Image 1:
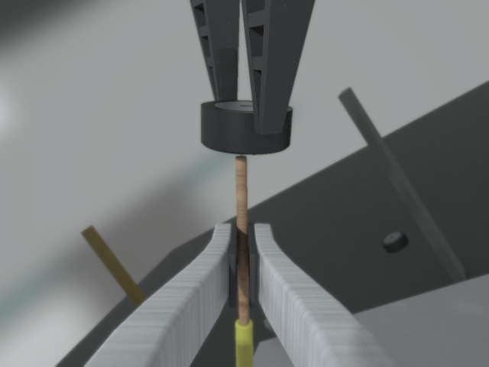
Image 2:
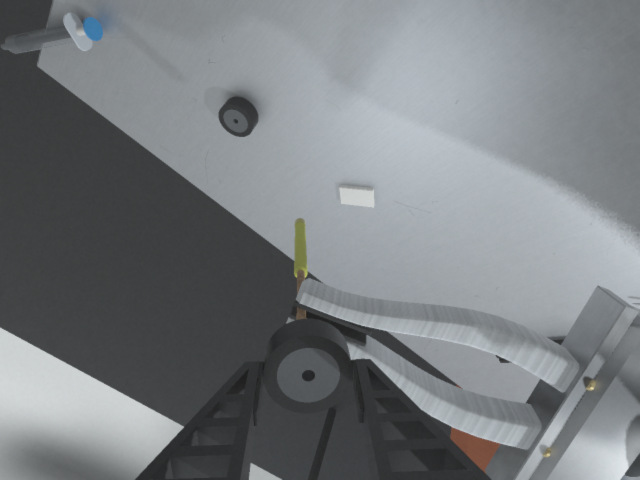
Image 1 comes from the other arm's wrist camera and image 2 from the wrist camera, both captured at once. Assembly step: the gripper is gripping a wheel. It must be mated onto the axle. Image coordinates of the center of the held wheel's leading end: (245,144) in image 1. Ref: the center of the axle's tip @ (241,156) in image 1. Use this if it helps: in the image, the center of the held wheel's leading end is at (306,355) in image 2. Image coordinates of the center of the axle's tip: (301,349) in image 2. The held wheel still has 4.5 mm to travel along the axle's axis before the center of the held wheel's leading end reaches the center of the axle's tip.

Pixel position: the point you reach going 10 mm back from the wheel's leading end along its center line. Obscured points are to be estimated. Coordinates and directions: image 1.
(246,112)
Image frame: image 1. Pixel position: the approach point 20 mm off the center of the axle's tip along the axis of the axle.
(240,93)
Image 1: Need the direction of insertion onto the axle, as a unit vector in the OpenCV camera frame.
[0.02, 0.95, 0.32]
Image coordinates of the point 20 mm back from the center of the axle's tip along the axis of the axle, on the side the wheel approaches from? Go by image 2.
(302,387)
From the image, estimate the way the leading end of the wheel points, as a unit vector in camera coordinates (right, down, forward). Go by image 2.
[-0.07, -0.30, 0.95]
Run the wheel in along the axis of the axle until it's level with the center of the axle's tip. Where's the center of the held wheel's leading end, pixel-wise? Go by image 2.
(306,347)
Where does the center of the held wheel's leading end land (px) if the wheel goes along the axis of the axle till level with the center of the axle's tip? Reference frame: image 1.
(245,157)
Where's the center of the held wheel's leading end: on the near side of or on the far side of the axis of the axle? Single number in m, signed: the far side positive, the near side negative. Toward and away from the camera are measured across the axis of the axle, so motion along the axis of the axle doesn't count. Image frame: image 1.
-0.0013
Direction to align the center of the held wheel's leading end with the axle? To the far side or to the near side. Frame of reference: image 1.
Far side
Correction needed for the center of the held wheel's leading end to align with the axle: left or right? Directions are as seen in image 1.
Left
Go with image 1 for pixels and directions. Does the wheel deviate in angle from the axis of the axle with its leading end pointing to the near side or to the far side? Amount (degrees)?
0°
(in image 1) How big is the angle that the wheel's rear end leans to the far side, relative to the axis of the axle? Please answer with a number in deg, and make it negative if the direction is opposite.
0
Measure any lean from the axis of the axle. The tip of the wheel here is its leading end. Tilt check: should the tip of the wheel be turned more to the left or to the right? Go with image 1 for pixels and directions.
right
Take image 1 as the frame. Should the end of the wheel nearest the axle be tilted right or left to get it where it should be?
right
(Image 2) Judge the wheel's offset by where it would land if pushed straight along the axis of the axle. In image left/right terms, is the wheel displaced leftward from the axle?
No
